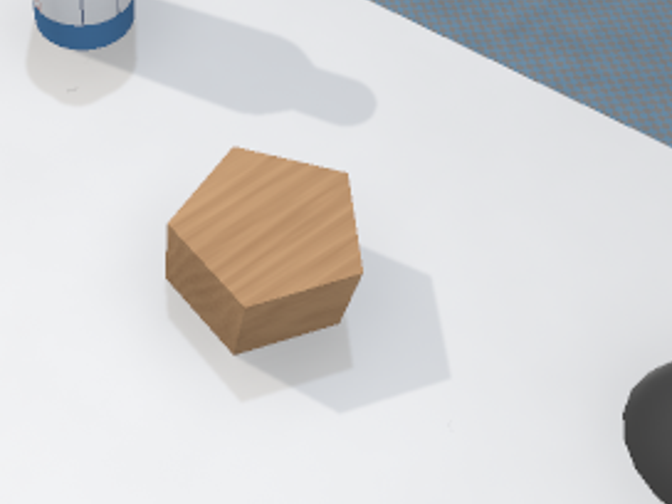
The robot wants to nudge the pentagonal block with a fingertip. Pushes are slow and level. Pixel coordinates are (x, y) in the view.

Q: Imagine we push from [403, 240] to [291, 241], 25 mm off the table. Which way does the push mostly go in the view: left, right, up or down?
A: left

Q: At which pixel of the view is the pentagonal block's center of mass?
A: [263, 251]

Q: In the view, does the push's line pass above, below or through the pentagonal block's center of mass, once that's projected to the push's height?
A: Through it

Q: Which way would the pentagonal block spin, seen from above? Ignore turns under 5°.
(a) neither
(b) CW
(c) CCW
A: a
